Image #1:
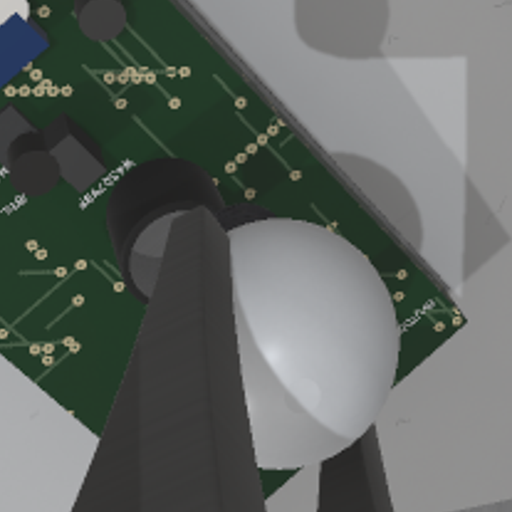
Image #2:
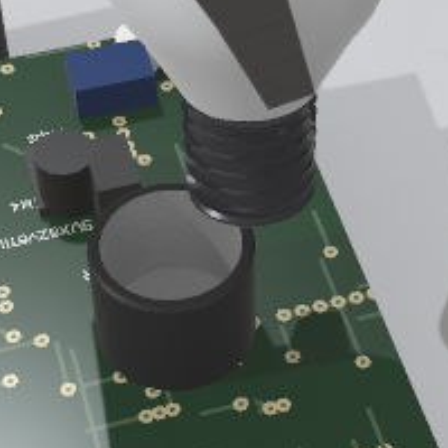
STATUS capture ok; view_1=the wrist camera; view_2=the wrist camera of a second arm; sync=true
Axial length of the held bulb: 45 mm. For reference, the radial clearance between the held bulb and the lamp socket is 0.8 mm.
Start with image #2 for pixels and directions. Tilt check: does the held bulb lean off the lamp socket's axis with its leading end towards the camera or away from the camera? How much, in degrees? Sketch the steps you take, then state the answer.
If it were straight, the held bulb would be seen about 41° from end-on
It's seen about 52° from end-on
Its back end leans 52 - 41 = 11° away from the camera, so its leading end points towards the camera
Final answer: towards, 11°
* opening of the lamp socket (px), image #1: (181, 258)
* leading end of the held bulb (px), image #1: (241, 247)
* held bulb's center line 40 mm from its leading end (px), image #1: (293, 373)
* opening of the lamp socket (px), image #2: (171, 243)
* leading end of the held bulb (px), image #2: (251, 189)
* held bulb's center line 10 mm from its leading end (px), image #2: (249, 112)
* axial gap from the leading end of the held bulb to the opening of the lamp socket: 7.3 mm
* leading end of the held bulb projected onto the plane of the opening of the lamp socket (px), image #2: (251, 232)
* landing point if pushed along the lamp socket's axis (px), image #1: (230, 223)
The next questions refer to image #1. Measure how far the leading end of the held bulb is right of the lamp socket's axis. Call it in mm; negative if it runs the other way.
8.7
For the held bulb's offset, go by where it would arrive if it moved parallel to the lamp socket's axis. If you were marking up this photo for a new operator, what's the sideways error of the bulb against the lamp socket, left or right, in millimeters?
Right, 8.7 mm
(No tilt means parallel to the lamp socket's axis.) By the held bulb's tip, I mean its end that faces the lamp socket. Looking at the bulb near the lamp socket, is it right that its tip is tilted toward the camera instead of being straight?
No
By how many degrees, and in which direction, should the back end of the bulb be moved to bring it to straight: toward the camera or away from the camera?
10°, away from the camera
